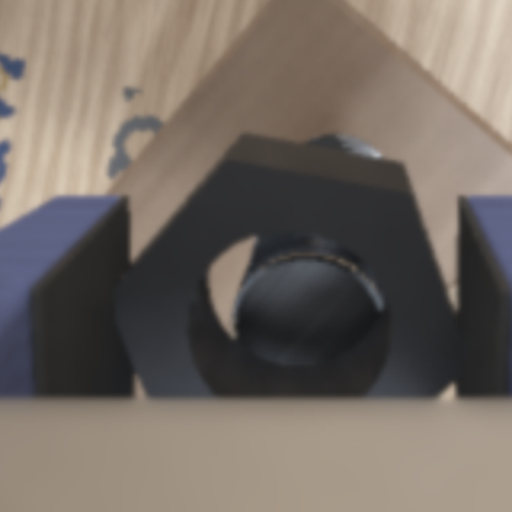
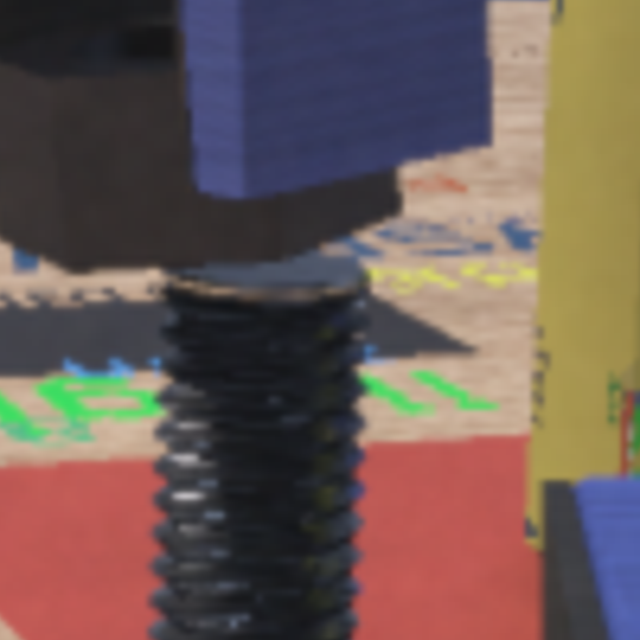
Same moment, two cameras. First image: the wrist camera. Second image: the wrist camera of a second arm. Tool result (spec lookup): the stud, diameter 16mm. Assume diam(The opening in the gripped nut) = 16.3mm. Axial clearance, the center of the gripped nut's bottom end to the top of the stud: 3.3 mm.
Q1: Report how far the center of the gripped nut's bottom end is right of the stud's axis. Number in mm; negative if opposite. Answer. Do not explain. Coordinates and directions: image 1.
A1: -2
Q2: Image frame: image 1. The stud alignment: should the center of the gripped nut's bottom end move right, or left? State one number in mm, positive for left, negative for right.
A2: -2
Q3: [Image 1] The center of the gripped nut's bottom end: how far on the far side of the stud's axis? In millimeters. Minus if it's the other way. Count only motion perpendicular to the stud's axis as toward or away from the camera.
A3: -6
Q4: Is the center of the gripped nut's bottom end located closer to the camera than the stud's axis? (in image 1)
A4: yes
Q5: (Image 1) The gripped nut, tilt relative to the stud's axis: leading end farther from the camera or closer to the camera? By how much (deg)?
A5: 7° farther
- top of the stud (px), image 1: [308, 330]
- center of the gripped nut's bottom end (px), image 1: [298, 280]
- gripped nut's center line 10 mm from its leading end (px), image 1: [292, 316]
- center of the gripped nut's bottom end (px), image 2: [197, 228]
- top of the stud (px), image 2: [265, 264]
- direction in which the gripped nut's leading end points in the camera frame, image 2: [0.07, 0.97, 0.22]
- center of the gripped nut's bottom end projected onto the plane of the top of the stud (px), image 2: [195, 273]
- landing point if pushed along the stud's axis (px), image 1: [301, 267]
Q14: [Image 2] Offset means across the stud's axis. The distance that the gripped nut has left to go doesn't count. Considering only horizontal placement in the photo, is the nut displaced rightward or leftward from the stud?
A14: It's displaced leftward.
